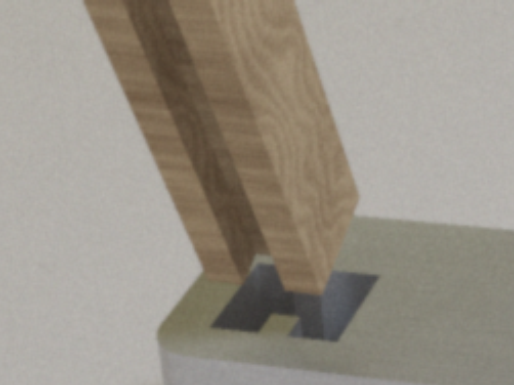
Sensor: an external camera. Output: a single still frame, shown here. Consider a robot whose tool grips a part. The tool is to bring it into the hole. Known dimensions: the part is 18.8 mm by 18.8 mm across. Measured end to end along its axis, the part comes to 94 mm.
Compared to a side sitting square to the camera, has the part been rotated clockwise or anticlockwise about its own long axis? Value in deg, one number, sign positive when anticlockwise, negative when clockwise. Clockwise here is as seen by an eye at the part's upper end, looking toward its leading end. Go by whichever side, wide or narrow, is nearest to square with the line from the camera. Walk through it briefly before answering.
Across its leading end, its midline runs from (235, 236) to (336, 248)
Square to the camera, that would run from (234, 263) to (337, 222)
So it's rolled about 36° clockwise
So: -36

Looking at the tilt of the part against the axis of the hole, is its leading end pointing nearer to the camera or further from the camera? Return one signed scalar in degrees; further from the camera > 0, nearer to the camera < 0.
+22

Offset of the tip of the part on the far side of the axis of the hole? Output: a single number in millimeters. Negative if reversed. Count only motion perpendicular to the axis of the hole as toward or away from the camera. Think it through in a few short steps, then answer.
Leading end at (285, 242), hole at (296, 301)
Gap along the axis ≈ 11.3 mm
Pushed straight in, it lands at (292, 306)
Its miss has a component of 5.3 px nearer to the camera
Scale that way ≈ 3.16 px/mm
Offset = 5.3 / 3.16 = 1.7 mm
So: -1.7

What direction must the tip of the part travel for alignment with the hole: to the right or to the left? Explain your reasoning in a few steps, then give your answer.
Leading end at (285, 242), hole at (296, 301)
Gap along the axis ≈ 11.3 mm
Pushed straight in, it lands at (292, 306)
Its miss has a component of 4.4 px to the left
Scale that way ≈ 6.39 px/mm
Offset = 4.4 / 6.39 = 0.7 mm
So: Right

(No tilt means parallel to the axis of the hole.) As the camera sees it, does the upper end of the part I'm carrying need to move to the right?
Yes

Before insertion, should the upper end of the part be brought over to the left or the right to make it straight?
right

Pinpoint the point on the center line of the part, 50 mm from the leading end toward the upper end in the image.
(195, 10)

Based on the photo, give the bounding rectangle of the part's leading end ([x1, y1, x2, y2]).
[217, 195, 353, 291]

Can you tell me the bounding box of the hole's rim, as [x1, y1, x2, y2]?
[210, 264, 379, 340]

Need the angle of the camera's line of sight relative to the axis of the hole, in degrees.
61°

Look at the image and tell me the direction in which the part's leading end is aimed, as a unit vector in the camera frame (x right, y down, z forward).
[0.24, 0.53, 0.81]

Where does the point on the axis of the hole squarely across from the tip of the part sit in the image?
(289, 237)
